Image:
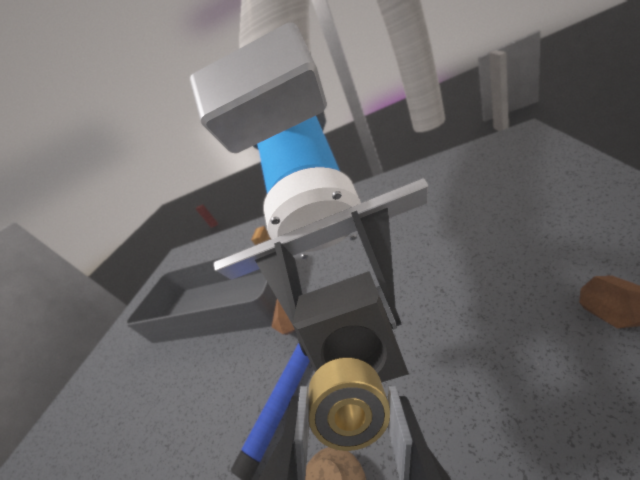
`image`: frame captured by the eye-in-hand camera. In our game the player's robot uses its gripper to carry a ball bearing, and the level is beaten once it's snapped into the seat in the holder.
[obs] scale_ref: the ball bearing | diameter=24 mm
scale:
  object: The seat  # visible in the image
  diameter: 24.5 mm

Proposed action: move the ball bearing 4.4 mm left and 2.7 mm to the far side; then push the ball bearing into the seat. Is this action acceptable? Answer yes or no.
No. That move goes the wrong way. Tilt the ball bearing's rear end 5° left and 2° to the far side, pivoting on its leading end. Shift the ball bearing 4.4 mm right and 2.7 mm to the far side. Then push it straight in.

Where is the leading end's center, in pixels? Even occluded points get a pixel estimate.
[345, 390]

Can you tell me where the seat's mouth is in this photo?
[353, 354]

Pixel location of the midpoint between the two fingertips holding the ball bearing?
[347, 404]

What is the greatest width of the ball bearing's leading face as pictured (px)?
73

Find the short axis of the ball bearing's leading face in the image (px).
63

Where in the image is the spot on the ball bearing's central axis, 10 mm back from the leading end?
[349, 416]

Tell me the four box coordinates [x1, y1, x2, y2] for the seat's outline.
[323, 327, 384, 379]

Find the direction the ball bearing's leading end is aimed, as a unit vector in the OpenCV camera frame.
[-0.05, -0.21, 0.98]

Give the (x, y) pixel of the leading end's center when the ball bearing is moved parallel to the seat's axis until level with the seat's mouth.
[342, 349]

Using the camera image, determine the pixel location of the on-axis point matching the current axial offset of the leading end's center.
[359, 396]
